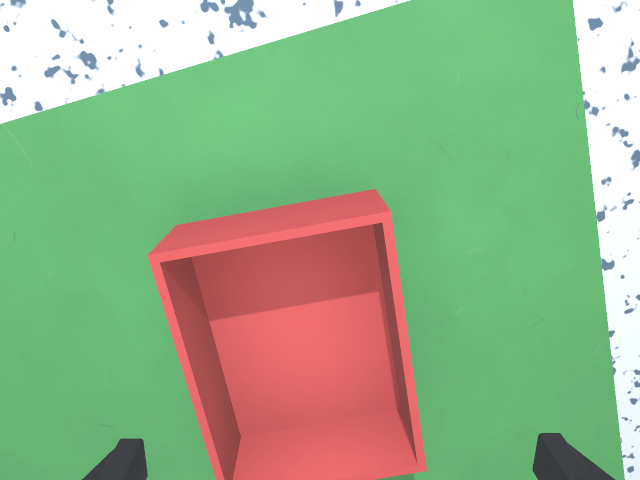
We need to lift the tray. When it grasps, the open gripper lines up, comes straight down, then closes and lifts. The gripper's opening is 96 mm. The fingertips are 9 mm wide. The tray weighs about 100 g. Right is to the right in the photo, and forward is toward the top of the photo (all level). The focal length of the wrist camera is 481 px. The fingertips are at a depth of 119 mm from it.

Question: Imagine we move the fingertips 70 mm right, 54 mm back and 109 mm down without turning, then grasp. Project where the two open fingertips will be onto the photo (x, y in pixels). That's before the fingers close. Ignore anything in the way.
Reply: (369, 383) and (559, 382)

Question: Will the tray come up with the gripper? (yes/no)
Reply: yes
